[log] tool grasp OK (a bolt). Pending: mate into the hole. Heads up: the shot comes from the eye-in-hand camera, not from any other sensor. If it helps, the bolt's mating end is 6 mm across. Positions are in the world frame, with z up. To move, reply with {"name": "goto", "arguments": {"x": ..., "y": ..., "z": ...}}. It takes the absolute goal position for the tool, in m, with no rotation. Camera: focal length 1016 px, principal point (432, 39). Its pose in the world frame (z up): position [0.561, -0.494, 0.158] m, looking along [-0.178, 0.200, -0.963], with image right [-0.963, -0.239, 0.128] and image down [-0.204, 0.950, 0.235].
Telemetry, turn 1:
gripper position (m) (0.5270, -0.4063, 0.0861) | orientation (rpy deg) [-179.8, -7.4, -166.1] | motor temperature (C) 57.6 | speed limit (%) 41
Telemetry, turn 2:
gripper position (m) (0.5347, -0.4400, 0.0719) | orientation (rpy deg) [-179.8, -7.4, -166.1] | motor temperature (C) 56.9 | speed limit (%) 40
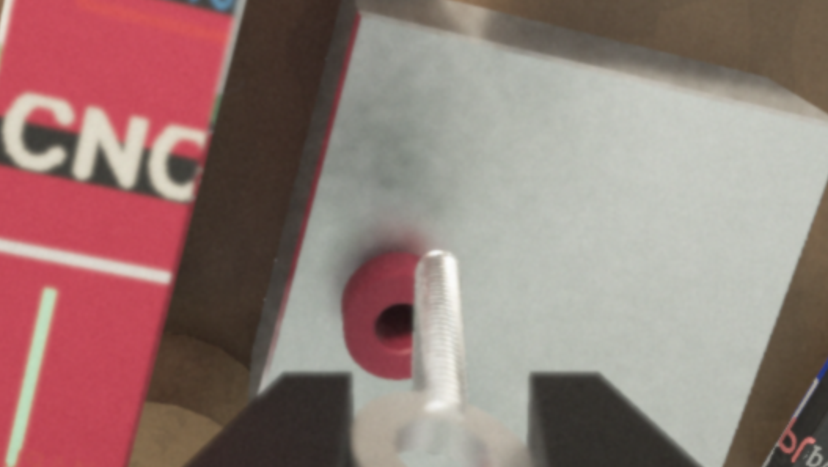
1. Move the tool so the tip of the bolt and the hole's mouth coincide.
{"name": "goto", "arguments": {"x": 0.5366, "y": -0.4288, "z": 0.0676}}

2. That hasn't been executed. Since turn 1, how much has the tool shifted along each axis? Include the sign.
(0.0077, -0.0337, -0.0142)

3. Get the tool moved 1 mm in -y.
{"name": "goto", "arguments": {"x": 0.5347, "y": -0.4410, "z": 0.0719}}
